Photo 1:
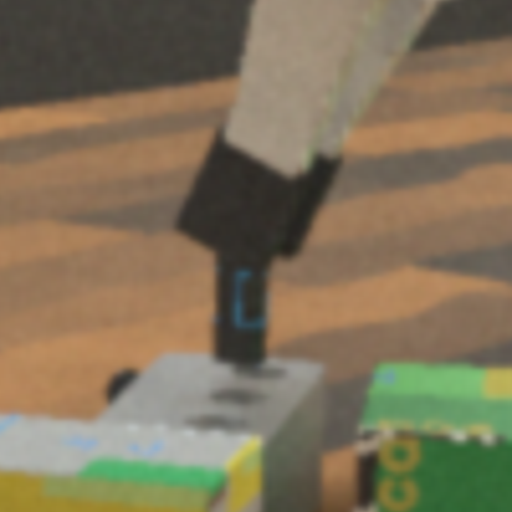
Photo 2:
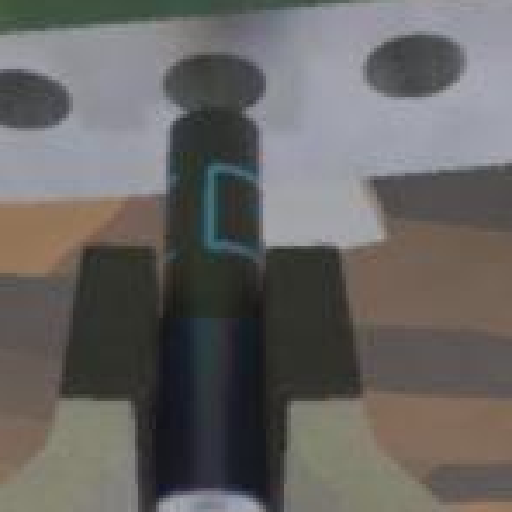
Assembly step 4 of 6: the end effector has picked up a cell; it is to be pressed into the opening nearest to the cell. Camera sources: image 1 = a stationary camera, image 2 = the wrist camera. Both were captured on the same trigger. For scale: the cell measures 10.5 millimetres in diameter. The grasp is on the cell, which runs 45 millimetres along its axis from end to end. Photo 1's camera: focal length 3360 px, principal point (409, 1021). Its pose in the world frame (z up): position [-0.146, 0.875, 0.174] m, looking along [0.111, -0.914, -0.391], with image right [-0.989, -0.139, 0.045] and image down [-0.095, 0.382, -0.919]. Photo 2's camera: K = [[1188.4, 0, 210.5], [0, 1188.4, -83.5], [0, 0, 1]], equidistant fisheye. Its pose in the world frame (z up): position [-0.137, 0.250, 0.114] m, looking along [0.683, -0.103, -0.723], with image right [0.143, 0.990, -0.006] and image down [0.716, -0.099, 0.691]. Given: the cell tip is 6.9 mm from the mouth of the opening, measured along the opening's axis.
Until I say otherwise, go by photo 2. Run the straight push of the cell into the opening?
Yes. It's lined up and straight, so guide it straight in.
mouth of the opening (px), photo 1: (238, 396)
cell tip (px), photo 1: (239, 361)
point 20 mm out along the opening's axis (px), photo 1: (240, 293)
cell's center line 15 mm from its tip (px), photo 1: (242, 283)
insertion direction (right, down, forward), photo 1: [-0.04, 0.92, 0.39]
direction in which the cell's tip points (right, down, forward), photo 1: [-0.05, 0.92, 0.39]
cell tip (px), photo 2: (214, 132)
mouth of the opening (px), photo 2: (214, 85)
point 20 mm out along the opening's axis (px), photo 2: (213, 233)
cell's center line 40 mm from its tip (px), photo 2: (210, 469)
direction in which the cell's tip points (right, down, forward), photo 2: [0.01, -0.69, 0.73]
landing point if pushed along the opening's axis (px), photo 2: (214, 85)
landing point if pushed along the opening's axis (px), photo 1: (238, 396)
